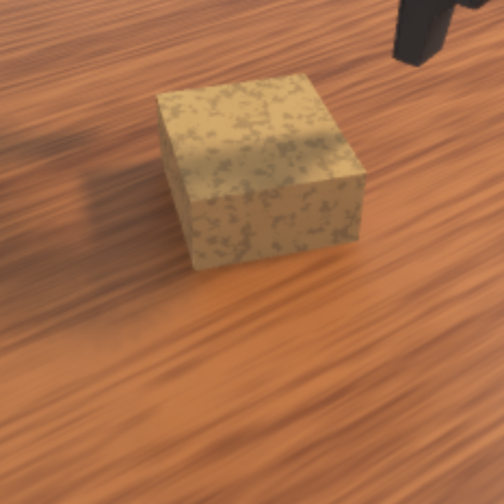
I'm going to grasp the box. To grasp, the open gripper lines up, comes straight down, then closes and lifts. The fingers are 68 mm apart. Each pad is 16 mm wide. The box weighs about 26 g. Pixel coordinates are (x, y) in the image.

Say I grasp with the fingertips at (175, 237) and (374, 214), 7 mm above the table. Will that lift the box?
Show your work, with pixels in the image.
Way in: clear.
The fingers overlap it by 22 mm from their tips.
Width at the pads: 57 mm
Once gripped, the pads press on it head-on.
Weight: about 26 g
Center of mass: (253, 165), 27 mm horizontally from the middle of where it's gripped
The pads can hold that.
Answer: Yes
